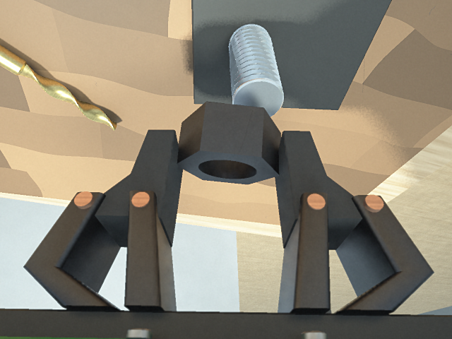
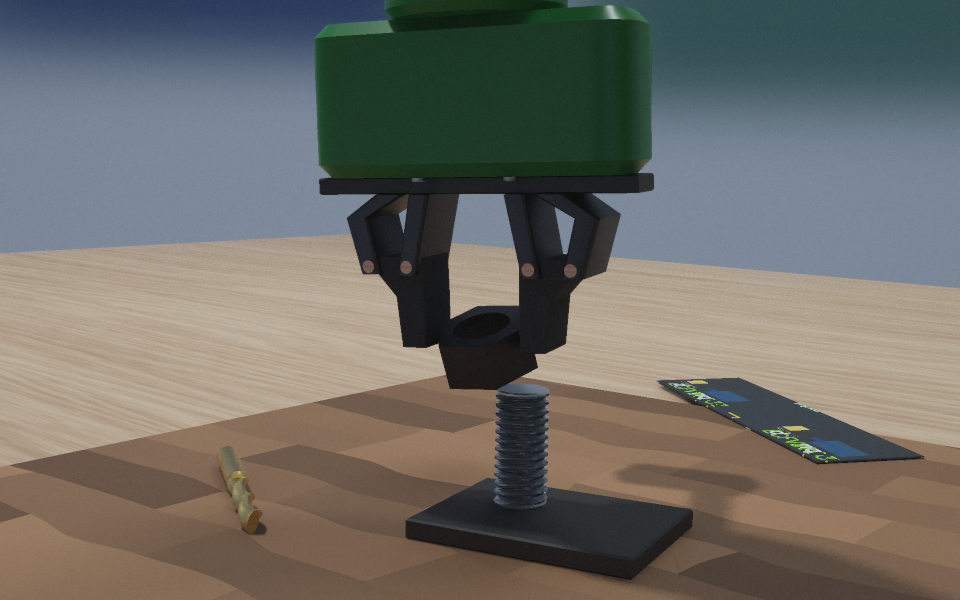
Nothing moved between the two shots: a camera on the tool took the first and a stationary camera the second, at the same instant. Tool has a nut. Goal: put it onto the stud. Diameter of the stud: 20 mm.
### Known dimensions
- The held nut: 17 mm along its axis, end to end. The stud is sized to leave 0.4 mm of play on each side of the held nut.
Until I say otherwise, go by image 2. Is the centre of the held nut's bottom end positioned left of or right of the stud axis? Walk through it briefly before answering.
Leading end at (491, 367), stud at (522, 388)
Gap along the axis ≈ 7.6 mm
Pushed straight on, it lands at (491, 388)
Its miss has a component of 31.1 px left
Scale that way ≈ 2.77 px/mm
Offset = 31.1 / 2.77 = 11.2 mm
Answer: Left

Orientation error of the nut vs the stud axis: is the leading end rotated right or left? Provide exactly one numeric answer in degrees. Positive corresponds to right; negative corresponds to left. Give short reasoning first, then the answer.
Leading end at (491, 367)
10 mm back along its center line: (485, 343)
If it were straight, that would be at (492, 340)
The difference has a component of 6.4 px left
At about 2.8 px/mm, that's 6.4 / 2.8 = 2.3 mm
Its rear end leans asin(2.3 / 10) = 13° that way, so its leading end points right
Answer: +13

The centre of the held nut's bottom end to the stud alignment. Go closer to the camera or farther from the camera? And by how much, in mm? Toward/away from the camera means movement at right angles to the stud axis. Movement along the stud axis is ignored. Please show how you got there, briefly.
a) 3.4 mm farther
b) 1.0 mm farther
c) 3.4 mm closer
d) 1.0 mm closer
Image 2: leading end at (491, 367), stud at (522, 388)
Image 1: leading end at (231, 126), stud at (258, 102)
Let g be the gap along the axis, d the offset away from image 2's camera, and s the offset to the right in image 2
s ≈ -11.2 mm
In image 2 it looks 7.2 mm out along the axis: 0.98 g + 0.2 d = 7.2
In image 1 it looks 7.1 mm out along the axis: 0.63 g - 0.76 d - 0.14 s = 7.1
Solving: g = 7.6 mm, d = -1.0 mm
Answer: b

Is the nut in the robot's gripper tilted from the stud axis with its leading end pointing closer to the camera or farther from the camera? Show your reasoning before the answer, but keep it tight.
If it were straight, the nut would be seen about 80° from end-on
It's seen about 64° from end-on
Its rear end leans 80 - 64 = 16° closer to the camera, so its leading end points farther from the camera
Answer: Farther

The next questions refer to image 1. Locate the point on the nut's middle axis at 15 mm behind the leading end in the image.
(228, 165)

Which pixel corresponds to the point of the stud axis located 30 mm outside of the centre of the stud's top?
(266, 164)

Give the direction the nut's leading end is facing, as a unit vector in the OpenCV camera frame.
[0.09, -0.95, 0.31]

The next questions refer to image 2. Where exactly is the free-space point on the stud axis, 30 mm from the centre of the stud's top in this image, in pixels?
(524, 306)

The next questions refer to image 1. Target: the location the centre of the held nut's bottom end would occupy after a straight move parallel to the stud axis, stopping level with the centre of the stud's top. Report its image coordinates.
(231, 113)

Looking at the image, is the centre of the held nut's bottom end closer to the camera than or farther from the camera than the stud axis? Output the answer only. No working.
Farther

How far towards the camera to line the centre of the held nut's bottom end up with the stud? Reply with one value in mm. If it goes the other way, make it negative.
+3.9
